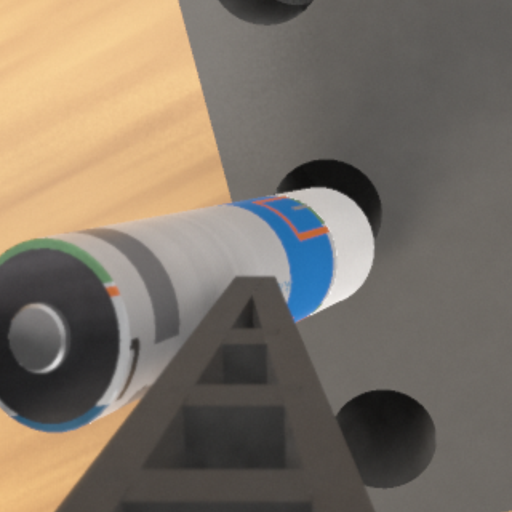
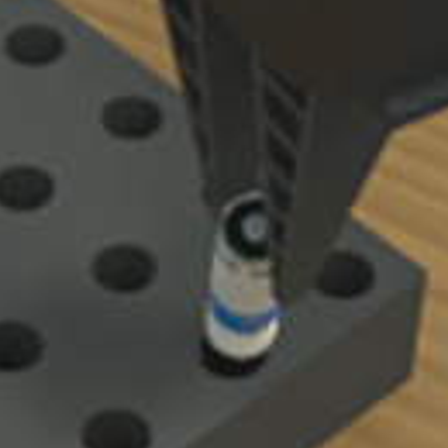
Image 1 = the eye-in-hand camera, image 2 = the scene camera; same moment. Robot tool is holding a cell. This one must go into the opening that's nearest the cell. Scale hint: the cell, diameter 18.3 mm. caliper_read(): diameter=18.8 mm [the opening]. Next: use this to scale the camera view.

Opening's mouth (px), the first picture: (326, 213)
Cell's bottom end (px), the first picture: (320, 245)
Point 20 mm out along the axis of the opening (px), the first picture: (315, 252)
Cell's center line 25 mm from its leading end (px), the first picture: (245, 269)
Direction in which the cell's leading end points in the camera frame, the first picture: [0.31, 0.02, 0.95]
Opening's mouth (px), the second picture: (232, 353)
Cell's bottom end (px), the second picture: (240, 324)
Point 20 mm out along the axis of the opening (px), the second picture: (235, 302)
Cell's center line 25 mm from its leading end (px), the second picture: (246, 289)
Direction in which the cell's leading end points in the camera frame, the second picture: [0.01, 0.29, 0.96]
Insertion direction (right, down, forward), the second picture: [0.01, 0.62, 0.79]
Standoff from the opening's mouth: 10.5 mm
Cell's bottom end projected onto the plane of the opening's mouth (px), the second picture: (239, 350)
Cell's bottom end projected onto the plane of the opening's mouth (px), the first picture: (326, 225)

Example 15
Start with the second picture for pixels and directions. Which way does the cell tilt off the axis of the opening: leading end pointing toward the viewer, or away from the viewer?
Away

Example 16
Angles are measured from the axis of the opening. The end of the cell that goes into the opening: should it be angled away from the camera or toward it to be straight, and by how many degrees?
Toward the camera, 21°

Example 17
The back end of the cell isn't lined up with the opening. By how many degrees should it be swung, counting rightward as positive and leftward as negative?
-2°

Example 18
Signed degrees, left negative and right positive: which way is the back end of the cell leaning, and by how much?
+2°

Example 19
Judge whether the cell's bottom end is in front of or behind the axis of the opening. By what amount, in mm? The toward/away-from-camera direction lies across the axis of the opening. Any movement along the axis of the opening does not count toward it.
1.2 mm behind

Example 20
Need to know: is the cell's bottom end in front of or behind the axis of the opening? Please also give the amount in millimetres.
1.2 mm behind
